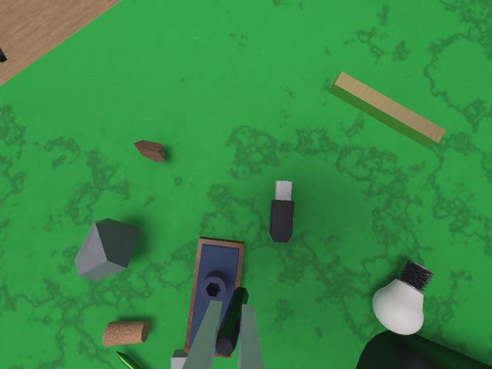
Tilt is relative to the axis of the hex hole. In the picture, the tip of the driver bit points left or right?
right
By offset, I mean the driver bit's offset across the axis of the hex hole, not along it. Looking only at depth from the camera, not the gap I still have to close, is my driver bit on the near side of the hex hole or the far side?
It's on the near side.
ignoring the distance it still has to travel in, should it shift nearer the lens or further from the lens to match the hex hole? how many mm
further from the lens, 7 mm
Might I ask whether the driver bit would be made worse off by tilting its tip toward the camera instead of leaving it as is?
Yes
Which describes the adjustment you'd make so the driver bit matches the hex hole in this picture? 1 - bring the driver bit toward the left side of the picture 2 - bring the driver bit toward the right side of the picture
1
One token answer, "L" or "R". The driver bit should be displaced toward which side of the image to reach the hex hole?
L
